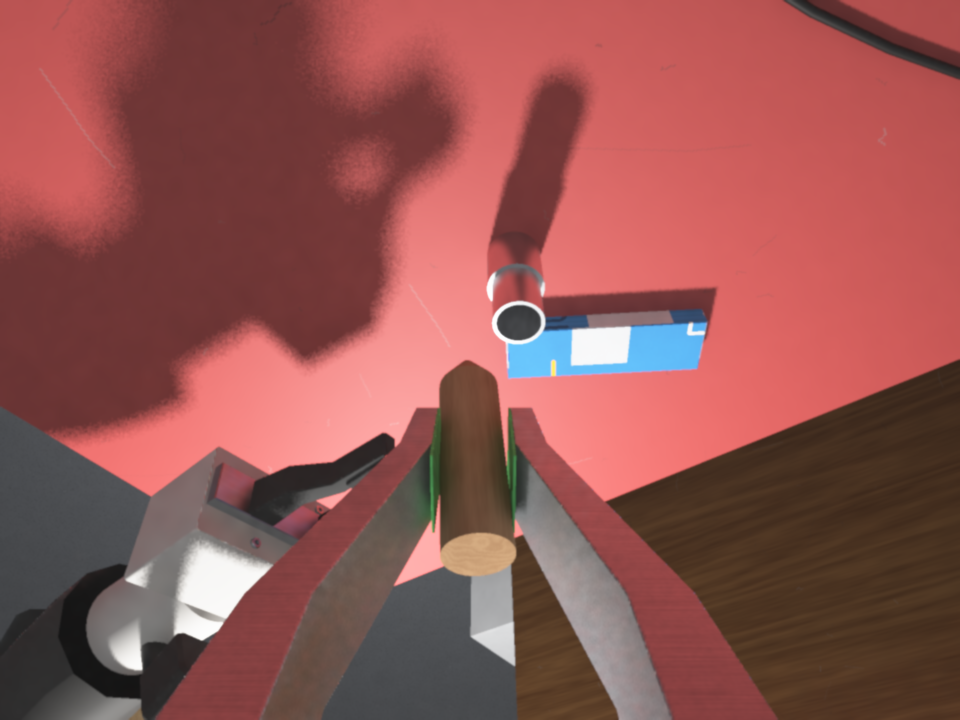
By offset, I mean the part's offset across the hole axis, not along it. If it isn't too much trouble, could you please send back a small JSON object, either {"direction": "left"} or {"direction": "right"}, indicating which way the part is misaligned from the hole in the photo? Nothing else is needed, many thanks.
{"direction": "left"}
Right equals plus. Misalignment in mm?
-21 mm
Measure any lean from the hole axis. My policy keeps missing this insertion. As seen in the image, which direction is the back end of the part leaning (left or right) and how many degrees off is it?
Right, 3.0 degrees
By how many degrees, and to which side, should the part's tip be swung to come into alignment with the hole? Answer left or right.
3.0 degrees, right
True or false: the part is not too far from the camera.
True
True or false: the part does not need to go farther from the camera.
False
